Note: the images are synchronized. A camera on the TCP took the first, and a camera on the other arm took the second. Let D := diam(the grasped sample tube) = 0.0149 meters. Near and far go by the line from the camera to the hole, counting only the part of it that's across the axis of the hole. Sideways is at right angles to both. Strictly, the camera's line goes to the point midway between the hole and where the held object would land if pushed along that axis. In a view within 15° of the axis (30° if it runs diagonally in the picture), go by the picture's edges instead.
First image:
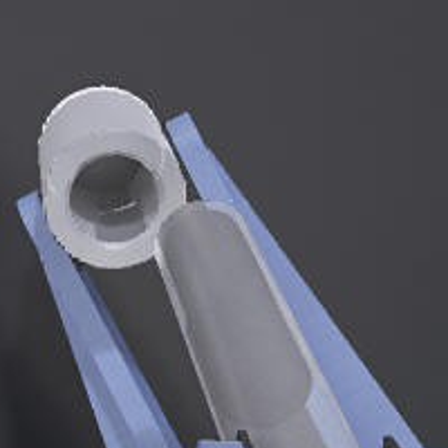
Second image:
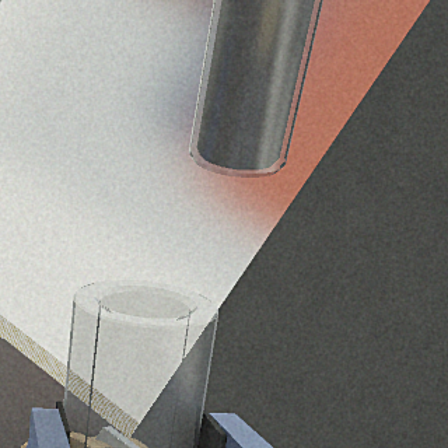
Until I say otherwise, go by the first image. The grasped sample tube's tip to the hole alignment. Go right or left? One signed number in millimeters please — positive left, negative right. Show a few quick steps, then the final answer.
Tip at [200, 240], hole at [114, 200]
Gap along the axis ≈ 25.5 mm
Pushed straight in, it lands at [181, 197]
Its miss has a component of 64.1 px right
Scale that way ≈ 5.81 px/mm
Offset = 64.1 / 5.81 = 11.0 mm
Final answer: 11.0

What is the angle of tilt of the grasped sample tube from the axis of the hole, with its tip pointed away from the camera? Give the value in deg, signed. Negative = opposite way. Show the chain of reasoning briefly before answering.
Tip at [200, 240]
50 mm back along its center line: [277, 420]
If it were straight, that would be at [252, 360]
The difference has a component of 67.8 px away from the camera
At about 7.35 px/mm, that's 67.8 / 7.35 = 9.2 mm
Its rear end leans asin(9.2 / 50) = 11° that way, so its tip points toward the camera
Final answer: -11

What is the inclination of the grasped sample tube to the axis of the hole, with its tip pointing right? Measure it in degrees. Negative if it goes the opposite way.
-1

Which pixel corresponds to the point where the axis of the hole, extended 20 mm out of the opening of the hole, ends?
[123, 234]

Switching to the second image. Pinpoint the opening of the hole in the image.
[145, 301]

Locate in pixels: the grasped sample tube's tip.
[235, 162]

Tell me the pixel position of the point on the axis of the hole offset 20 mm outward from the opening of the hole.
[159, 186]

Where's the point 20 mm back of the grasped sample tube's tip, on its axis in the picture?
[261, 30]

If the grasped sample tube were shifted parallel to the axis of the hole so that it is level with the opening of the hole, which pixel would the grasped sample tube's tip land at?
[212, 313]

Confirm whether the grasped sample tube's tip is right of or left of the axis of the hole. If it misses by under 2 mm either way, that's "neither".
Right

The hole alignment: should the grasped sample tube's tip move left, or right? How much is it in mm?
Left, 11.3 mm

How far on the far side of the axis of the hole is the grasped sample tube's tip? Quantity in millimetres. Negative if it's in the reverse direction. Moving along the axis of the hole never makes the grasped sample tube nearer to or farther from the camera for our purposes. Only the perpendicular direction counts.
-2.4

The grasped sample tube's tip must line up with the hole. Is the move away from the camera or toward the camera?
Away
